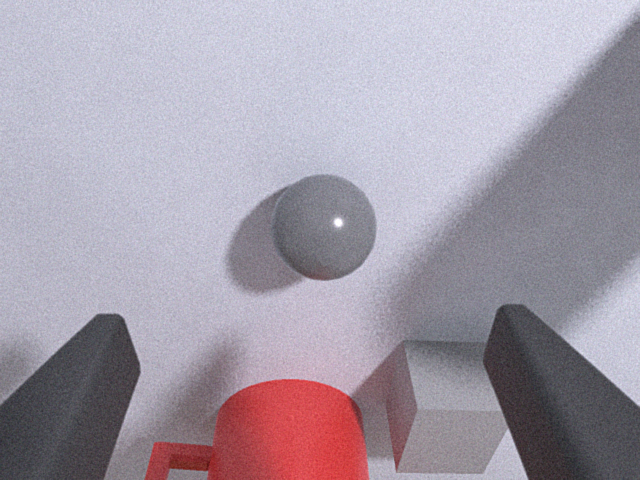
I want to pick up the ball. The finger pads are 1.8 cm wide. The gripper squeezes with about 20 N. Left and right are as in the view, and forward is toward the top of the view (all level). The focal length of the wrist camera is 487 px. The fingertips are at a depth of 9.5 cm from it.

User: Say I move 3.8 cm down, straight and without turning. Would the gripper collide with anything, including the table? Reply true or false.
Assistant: false
